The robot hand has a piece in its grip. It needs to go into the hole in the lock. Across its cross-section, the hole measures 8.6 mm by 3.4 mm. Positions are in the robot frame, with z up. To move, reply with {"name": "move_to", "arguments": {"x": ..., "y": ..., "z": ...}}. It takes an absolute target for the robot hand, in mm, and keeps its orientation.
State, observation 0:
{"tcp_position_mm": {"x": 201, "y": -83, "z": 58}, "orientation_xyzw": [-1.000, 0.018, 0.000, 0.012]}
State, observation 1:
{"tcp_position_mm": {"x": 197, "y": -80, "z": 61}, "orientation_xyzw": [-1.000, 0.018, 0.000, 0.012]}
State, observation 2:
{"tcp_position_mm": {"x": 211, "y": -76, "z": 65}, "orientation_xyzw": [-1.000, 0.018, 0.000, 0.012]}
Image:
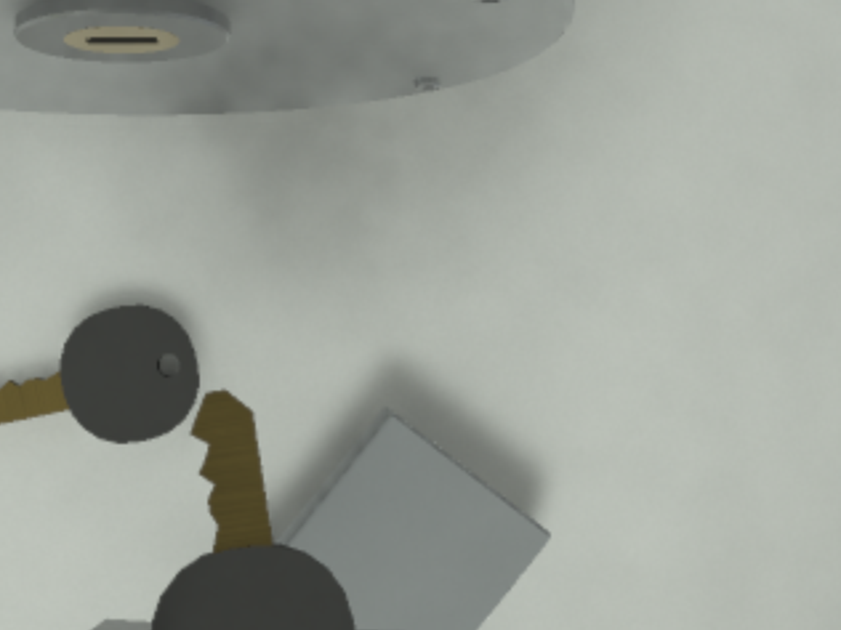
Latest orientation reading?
[-1.000, 0.018, 0.000, 0.012]

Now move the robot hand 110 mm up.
{"name": "move_to", "arguments": {"x": 211, "y": -76, "z": 175}}

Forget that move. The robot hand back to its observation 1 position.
{"name": "move_to", "arguments": {"x": 197, "y": -80, "z": 61}}
